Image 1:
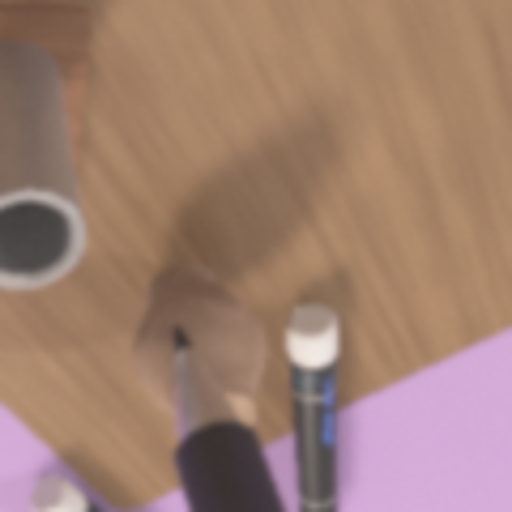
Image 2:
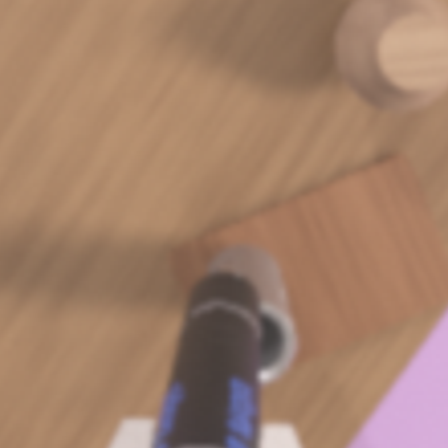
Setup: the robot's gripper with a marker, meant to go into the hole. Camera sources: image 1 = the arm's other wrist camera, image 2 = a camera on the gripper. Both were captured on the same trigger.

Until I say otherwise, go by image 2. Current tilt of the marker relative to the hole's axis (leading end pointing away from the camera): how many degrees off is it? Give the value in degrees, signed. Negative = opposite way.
0.2
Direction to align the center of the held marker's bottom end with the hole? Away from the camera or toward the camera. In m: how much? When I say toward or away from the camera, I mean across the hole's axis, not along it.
0.0253 m away
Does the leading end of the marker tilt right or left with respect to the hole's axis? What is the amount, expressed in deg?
2.5 deg right
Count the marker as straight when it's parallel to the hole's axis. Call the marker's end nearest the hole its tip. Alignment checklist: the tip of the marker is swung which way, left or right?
right
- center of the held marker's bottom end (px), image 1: (177, 328)
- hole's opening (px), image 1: (25, 242)
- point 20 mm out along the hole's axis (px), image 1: (34, 320)
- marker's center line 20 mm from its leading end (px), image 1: (203, 410)
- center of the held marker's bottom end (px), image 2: (229, 265)
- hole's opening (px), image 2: (249, 344)
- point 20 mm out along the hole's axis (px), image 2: (252, 375)
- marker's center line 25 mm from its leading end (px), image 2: (224, 300)
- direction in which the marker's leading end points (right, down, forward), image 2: [-0.02, -0.09, 1.00]
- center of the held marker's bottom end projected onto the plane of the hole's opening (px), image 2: (228, 244)
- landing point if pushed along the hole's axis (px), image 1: (159, 260)
